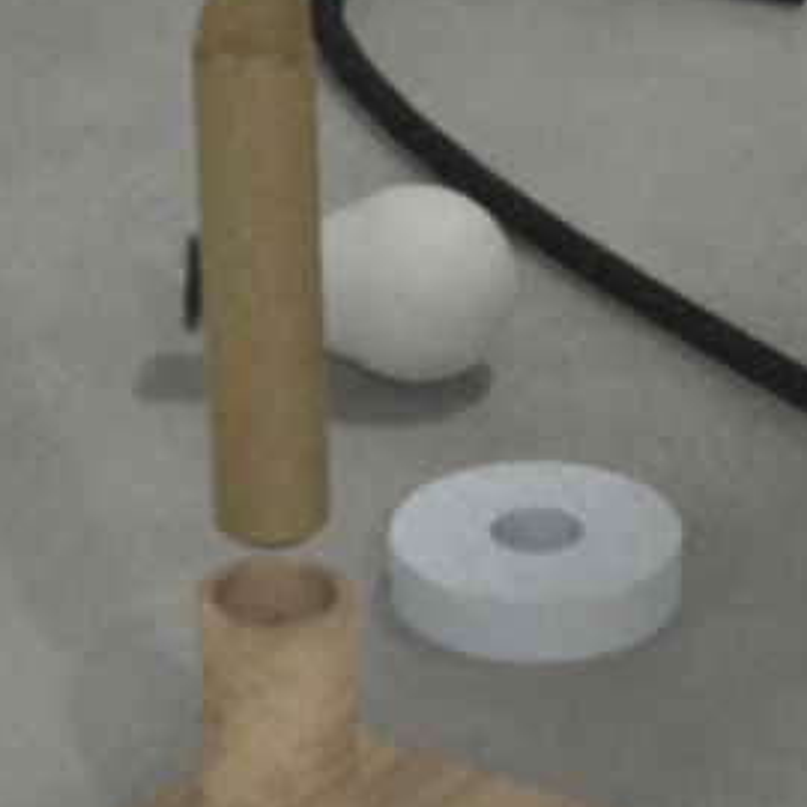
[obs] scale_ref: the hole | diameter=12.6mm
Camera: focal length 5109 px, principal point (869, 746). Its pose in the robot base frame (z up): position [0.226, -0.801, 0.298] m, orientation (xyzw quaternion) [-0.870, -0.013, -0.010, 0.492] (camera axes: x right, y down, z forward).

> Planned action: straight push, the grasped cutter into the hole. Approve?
Yes. It's lined up and straight, so push it straight in.
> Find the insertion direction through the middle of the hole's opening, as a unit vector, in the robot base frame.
[0.00, 0.00, -1.00]
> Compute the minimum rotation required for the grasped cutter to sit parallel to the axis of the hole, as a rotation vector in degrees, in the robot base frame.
[0, 0, 0]
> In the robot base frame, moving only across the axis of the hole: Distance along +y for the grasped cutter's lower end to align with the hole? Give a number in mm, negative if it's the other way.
-0.1
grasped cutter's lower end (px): (271, 526)
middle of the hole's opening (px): (274, 594)
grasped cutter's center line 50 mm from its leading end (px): (253, 55)
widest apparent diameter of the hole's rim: 127 px
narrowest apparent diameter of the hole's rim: 62 px
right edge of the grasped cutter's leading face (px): (319, 524)
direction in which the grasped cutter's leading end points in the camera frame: [-0.03, 0.86, 0.51]
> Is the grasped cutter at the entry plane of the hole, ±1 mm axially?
no
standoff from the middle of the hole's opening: 7.7 mm
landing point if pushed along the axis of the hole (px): (274, 594)
